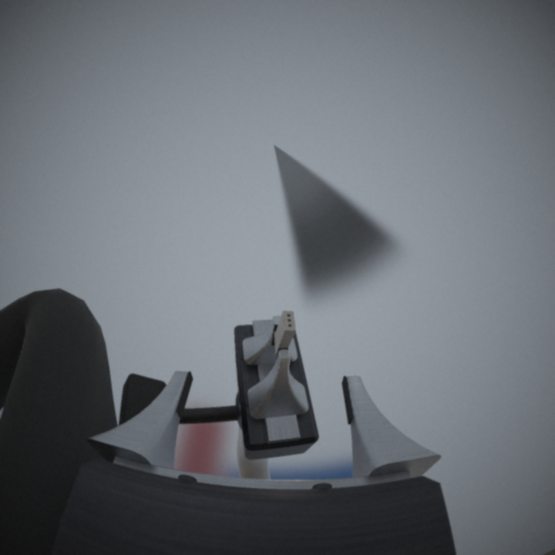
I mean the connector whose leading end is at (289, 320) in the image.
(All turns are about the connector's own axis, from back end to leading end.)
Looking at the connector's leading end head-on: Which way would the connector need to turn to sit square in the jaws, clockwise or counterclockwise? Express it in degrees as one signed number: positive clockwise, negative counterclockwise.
-5
